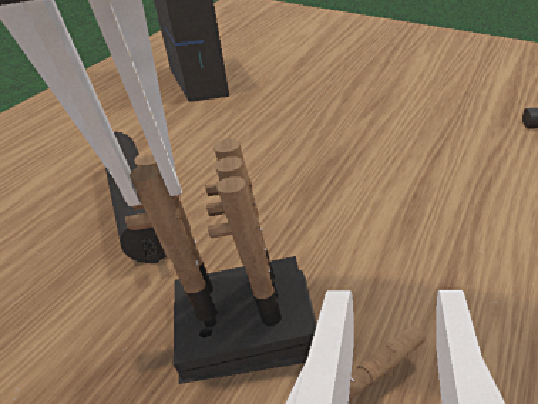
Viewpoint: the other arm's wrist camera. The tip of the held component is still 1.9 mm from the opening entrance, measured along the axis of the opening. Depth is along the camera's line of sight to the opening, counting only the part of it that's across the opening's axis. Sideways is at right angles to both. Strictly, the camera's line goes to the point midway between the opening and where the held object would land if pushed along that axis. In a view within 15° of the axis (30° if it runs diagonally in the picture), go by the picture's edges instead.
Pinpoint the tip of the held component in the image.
[211, 323]

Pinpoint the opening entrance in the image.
[205, 332]

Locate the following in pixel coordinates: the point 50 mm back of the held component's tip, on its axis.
[168, 226]

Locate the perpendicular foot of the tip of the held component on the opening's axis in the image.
[204, 329]

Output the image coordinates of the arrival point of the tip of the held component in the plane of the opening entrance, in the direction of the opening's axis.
[212, 326]

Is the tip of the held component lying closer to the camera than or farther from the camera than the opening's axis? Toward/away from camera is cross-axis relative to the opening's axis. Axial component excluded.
Farther

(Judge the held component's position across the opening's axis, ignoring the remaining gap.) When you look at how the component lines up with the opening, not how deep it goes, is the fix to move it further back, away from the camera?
No

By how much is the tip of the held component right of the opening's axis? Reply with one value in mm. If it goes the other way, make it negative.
3.4

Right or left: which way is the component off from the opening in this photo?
It's off to the right.
